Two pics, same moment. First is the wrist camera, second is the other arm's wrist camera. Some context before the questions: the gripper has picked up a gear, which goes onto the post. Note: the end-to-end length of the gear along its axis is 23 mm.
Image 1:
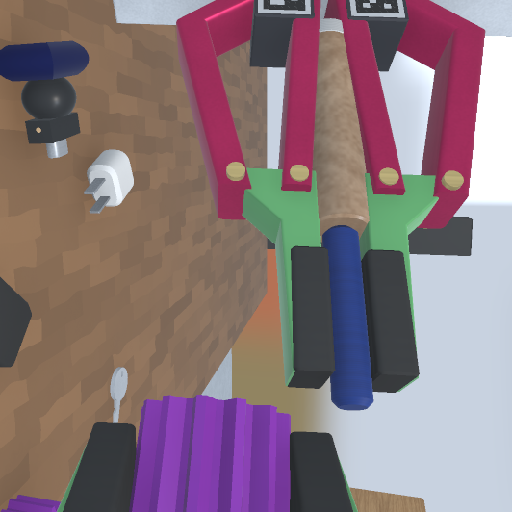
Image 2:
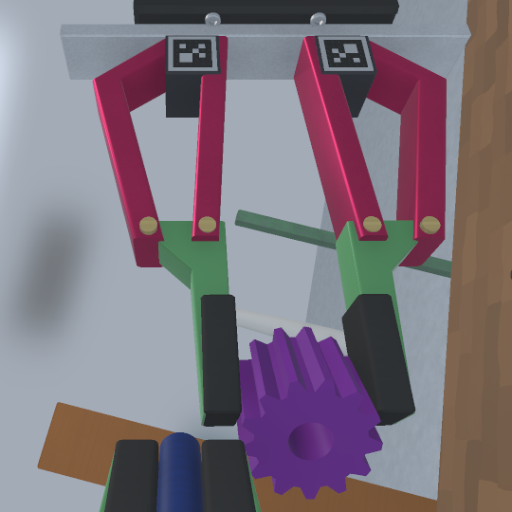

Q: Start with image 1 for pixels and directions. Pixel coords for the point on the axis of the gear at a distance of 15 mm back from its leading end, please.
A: x=209, y=494

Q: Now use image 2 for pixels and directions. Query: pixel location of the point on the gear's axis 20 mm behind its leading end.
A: x=294, y=387

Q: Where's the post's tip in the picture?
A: x=180, y=445

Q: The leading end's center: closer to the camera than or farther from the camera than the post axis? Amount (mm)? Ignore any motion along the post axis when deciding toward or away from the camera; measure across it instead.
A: farther, 5.8 mm

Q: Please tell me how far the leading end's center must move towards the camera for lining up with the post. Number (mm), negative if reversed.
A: 5.8

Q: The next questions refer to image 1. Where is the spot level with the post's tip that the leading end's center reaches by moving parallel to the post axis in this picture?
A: x=216, y=401

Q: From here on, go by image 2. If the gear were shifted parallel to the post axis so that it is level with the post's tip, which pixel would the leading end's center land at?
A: x=313, y=448

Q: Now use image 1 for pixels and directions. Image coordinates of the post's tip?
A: x=352, y=407

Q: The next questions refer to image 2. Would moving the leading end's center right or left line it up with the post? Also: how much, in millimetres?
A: left, 27.1 mm

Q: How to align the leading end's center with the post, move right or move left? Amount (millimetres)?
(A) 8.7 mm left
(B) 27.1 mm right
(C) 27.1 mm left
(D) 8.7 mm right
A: C

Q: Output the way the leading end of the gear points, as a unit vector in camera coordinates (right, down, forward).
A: [-0.03, 0.29, -0.96]

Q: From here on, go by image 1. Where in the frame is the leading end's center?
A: x=215, y=412

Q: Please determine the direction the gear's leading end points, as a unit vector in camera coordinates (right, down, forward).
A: [0.08, -0.86, 0.50]

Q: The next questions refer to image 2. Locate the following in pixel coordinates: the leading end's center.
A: x=310, y=441

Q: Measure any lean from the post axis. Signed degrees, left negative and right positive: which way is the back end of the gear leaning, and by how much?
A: +2°

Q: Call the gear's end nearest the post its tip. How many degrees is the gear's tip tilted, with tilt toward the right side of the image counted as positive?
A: -2°

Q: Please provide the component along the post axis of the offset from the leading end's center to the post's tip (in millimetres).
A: 2.3 mm

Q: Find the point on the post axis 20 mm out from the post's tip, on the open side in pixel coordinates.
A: x=180, y=391

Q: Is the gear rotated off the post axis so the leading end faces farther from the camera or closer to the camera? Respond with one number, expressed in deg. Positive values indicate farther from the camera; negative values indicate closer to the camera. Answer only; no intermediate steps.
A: 1
